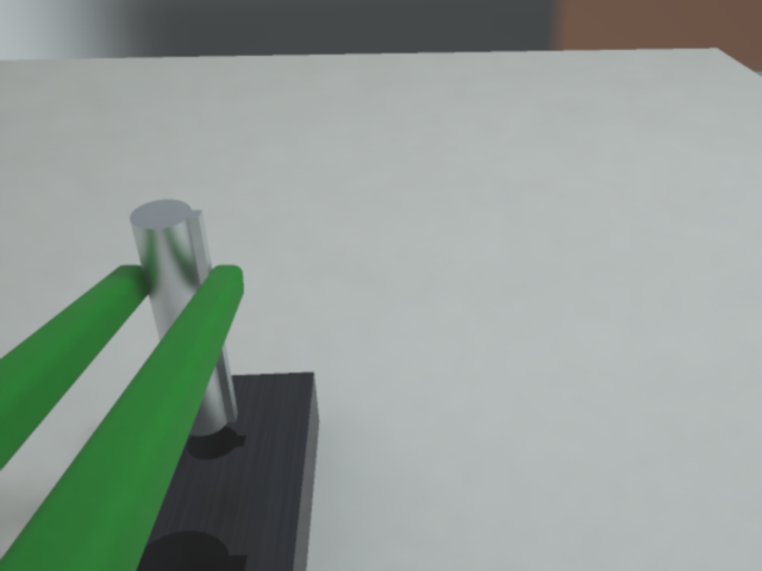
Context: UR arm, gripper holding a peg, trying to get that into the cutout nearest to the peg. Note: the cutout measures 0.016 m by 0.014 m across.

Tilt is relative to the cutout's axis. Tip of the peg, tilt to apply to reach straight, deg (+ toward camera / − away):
7°

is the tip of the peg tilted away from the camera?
yes

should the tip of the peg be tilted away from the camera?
no

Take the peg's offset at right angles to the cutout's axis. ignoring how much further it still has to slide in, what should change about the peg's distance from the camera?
make it farther
